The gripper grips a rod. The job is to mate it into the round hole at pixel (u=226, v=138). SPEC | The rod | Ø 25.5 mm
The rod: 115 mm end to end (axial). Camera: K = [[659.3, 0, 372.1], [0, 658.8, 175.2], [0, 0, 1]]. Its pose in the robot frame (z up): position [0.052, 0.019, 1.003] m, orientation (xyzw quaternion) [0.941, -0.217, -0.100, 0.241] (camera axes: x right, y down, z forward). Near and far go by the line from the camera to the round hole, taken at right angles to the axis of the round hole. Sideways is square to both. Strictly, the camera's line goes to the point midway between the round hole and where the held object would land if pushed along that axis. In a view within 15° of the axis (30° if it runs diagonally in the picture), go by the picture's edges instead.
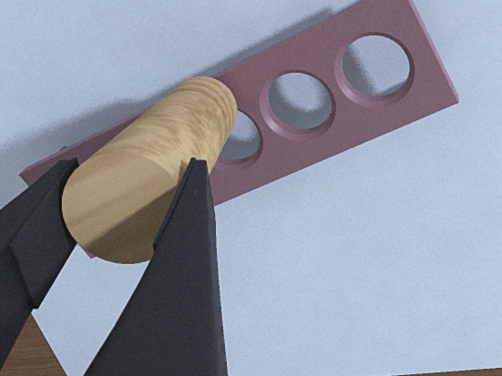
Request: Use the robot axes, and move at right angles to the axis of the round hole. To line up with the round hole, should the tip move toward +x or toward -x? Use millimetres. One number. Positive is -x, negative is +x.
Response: +2.2
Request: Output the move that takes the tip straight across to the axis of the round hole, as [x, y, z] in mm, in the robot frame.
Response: [-2.2, -16.1, 0.0]
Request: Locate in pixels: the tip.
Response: (203, 109)
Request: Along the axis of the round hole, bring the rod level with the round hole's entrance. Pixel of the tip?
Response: (208, 103)
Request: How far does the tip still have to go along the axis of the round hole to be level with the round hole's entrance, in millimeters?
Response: 6.3 mm
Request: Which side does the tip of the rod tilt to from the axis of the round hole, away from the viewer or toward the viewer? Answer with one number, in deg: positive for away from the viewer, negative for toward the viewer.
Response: +17
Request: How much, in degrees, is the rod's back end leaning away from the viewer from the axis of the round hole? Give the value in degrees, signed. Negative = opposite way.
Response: -17
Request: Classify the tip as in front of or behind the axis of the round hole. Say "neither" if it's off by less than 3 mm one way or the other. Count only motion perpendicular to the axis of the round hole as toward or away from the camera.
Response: in front
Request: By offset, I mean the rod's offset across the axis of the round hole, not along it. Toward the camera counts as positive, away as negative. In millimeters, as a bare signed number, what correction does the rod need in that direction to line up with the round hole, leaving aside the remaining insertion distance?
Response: -9.2
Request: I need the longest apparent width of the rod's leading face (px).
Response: 69 px
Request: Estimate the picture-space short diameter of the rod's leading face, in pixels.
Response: 65 px
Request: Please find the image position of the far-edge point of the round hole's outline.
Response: (211, 161)
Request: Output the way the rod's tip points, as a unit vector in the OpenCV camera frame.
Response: [-0.10, -0.28, 0.95]
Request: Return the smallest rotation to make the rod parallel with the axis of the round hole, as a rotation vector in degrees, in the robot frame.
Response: [7, -15, 0]
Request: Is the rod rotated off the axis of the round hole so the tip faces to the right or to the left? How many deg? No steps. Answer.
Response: 0°
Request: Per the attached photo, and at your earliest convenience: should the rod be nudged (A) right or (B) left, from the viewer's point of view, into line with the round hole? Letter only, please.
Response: A
